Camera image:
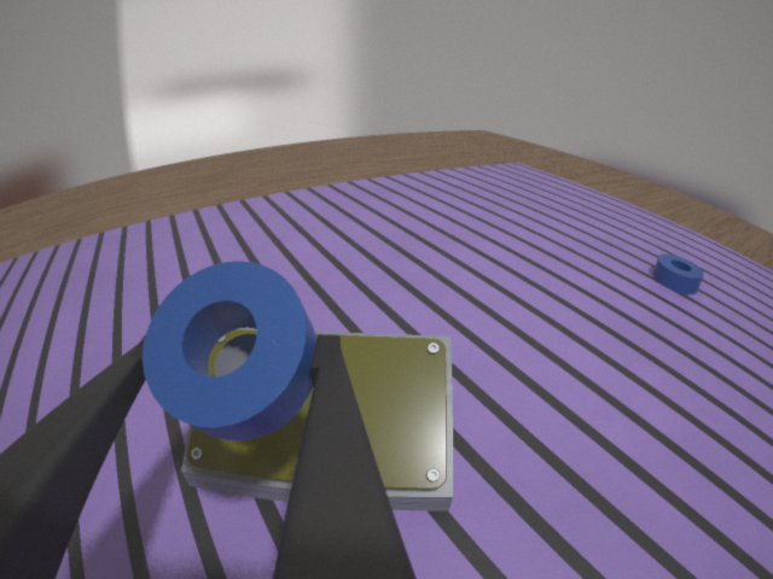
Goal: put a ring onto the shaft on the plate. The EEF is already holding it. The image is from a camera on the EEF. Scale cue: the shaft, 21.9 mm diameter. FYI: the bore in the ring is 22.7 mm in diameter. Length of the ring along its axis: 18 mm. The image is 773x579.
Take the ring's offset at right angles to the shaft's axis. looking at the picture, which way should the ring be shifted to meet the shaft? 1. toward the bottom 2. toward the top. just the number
2
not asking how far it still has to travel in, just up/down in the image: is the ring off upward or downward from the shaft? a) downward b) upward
a
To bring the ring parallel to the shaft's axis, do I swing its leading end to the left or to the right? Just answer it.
Left
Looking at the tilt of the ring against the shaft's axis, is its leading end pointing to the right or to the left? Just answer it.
Right
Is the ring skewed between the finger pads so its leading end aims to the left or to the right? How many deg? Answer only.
3° right
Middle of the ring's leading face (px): (241, 361)
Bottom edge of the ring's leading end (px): (231, 440)
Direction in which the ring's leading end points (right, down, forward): [0.05, 0.51, 0.86]
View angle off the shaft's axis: 29°
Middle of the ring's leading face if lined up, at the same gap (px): (240, 357)
